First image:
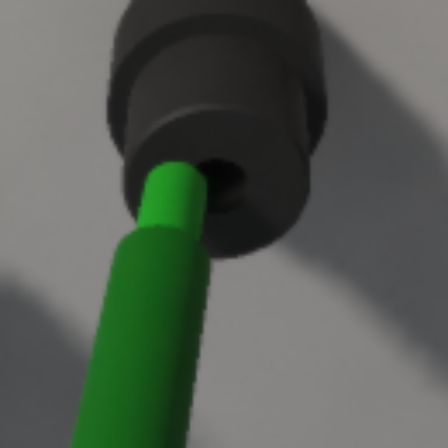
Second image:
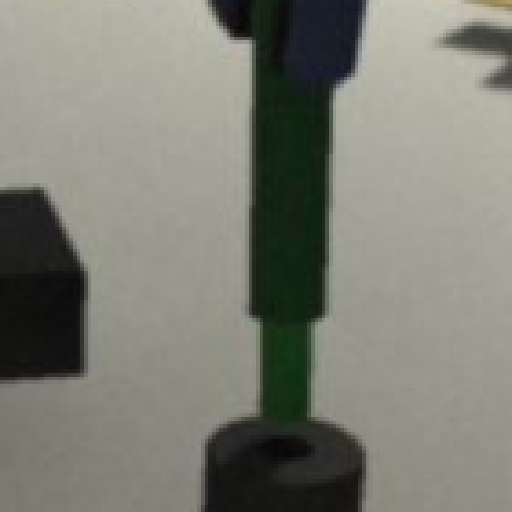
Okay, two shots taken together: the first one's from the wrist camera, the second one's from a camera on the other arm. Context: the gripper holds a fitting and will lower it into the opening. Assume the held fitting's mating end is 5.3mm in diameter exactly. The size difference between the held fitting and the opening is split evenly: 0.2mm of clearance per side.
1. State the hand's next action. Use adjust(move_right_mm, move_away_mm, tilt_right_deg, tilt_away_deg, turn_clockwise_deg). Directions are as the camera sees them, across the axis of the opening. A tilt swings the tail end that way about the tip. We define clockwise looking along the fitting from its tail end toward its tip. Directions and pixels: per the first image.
adjust(3.3, 1.4, 5, 0, 0)
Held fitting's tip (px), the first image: (176, 186)
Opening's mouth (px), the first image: (215, 187)
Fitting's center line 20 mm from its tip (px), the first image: (148, 336)
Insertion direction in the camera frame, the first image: [0.08, -0.65, 0.75]
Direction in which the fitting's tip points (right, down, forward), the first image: [0.16, -0.65, 0.75]
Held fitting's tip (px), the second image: (284, 412)
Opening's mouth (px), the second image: (285, 448)
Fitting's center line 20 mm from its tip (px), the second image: (289, 228)
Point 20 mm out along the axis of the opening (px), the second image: (297, 268)
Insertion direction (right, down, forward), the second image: [0.04, 0.89, 0.45]
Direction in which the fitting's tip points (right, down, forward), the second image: [0.06, 0.92, 0.38]
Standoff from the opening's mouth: 2.2 mm
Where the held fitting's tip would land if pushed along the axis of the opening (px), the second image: (283, 431)
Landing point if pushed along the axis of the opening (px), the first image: (177, 172)
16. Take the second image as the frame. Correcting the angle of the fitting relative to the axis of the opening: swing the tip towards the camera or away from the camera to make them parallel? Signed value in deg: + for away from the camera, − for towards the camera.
4
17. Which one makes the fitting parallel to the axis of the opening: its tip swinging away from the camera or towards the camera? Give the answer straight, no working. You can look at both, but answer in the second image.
Away
